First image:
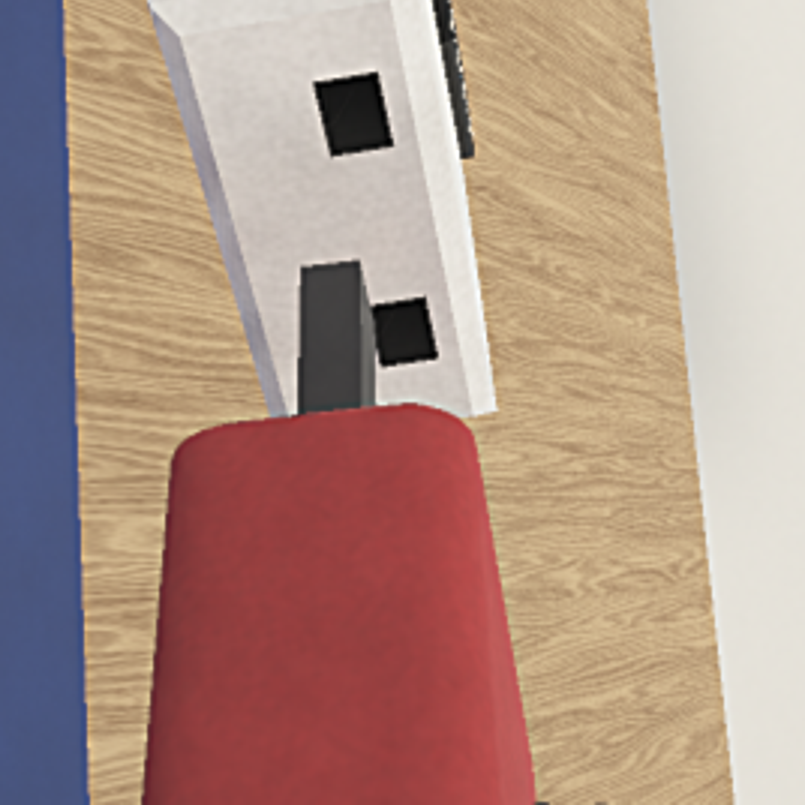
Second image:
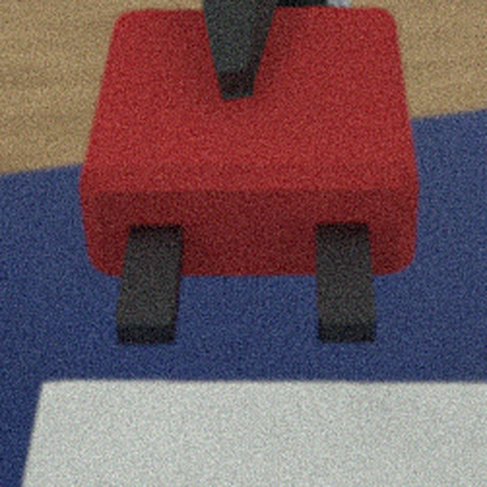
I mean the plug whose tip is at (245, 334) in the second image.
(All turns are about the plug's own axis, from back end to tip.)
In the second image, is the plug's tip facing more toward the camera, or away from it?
Toward
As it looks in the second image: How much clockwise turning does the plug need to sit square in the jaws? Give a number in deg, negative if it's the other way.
-8
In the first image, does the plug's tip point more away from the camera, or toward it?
Away
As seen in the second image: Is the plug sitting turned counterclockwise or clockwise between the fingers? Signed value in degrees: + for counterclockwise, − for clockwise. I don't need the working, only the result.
-8
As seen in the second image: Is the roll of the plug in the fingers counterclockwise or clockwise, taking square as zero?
Clockwise
